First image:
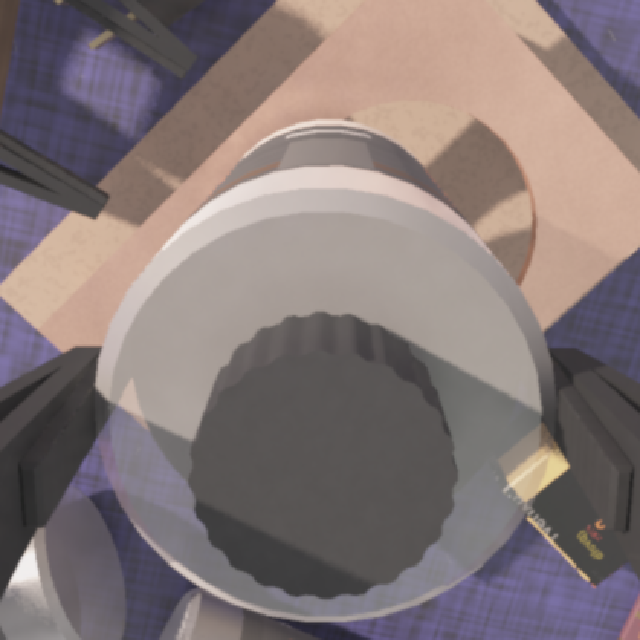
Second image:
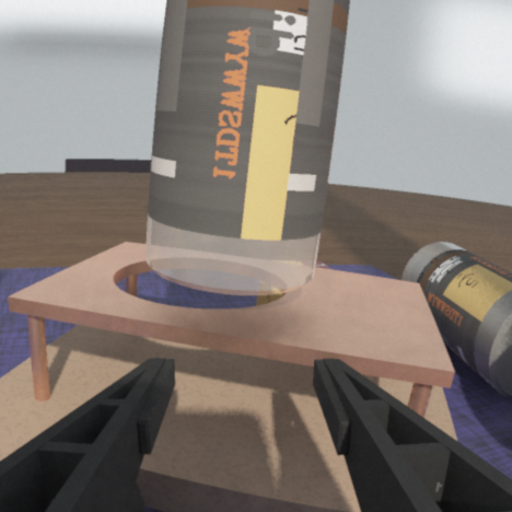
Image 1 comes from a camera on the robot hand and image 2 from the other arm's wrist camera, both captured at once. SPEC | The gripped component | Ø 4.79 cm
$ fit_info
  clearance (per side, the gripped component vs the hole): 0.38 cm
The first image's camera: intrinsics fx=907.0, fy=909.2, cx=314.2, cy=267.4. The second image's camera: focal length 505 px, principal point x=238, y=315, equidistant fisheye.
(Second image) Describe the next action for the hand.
Shift the gripped component 0.85 cm left and 1.51 cm away from the camera. Then push it straight in.

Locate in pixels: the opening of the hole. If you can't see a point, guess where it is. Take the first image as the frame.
x=408, y=231

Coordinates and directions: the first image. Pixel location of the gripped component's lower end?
x=329, y=236

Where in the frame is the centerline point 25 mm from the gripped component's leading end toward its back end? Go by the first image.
x=328, y=263

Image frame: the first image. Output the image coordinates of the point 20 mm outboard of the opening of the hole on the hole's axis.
x=420, y=250

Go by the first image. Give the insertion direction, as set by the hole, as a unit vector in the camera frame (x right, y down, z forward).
[-0.01, -0.23, 0.97]

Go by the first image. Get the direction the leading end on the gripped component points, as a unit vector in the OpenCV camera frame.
[0.02, -0.23, 0.97]

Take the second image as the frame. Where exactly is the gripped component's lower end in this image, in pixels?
x=229, y=268

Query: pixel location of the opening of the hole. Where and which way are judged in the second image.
x=200, y=279

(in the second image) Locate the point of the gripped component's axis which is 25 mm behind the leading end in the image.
x=238, y=181

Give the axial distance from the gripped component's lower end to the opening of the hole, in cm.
0.82

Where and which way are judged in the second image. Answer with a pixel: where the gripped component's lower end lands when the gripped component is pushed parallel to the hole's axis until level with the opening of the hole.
x=227, y=295

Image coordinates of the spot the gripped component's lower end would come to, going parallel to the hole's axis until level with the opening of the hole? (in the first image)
x=328, y=229
